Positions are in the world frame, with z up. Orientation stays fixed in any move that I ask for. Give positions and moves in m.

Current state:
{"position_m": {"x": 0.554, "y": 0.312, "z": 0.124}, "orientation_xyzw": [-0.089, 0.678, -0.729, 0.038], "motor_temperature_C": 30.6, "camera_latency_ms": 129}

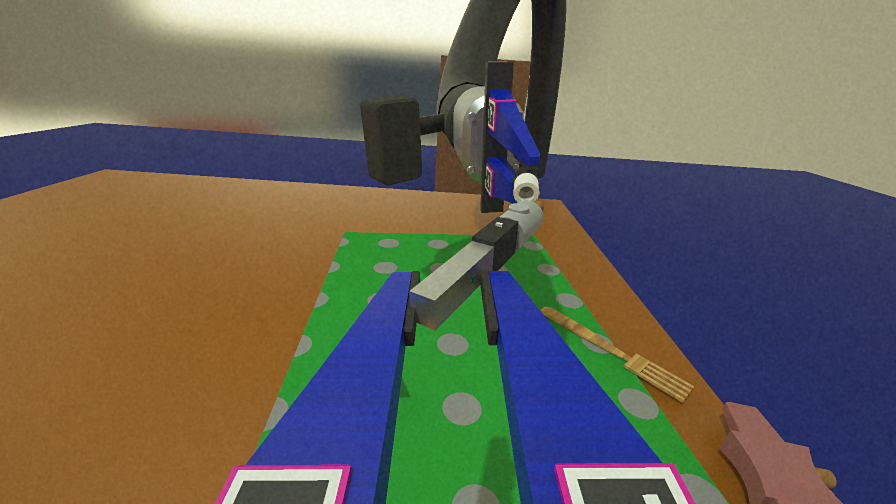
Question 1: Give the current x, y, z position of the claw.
{"x": 0.554, "y": 0.312, "z": 0.124}
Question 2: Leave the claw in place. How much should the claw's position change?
{"x": 0.000, "y": 0.000, "z": 0.000}
